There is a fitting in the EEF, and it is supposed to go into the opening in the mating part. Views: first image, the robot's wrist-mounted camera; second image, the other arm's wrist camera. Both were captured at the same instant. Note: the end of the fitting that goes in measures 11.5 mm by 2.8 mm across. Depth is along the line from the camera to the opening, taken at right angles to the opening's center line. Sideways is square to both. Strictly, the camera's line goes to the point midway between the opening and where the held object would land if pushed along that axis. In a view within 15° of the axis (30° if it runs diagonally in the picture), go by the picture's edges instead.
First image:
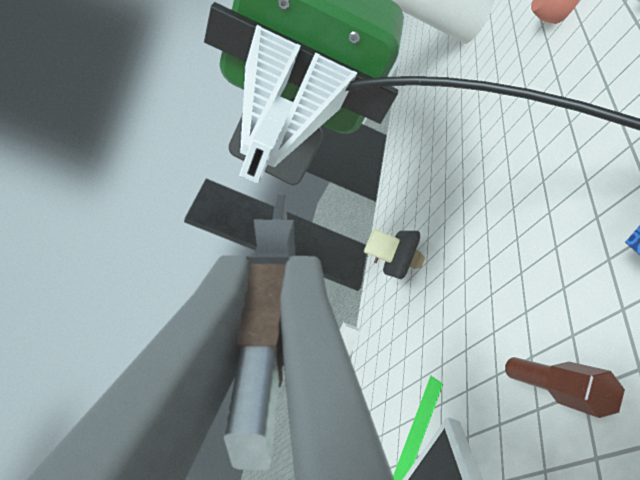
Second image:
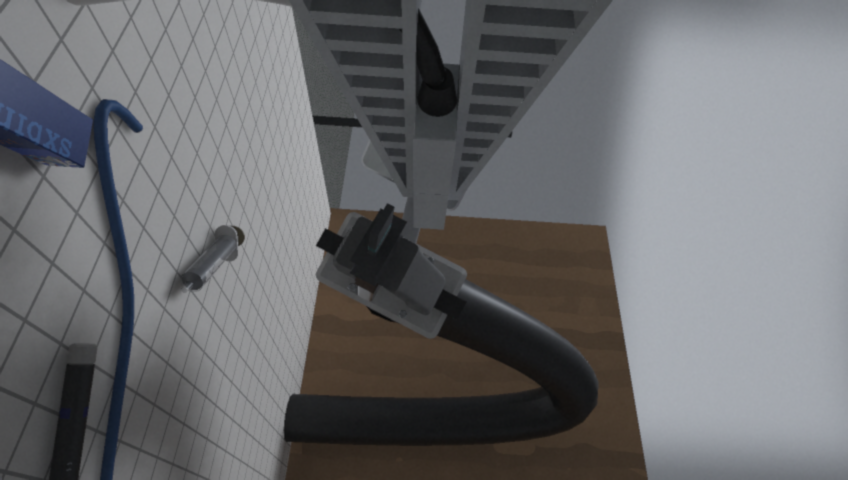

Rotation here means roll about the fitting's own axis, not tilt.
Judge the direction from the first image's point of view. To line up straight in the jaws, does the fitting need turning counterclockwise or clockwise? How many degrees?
0°
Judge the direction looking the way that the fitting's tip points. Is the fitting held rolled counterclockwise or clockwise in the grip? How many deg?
0°
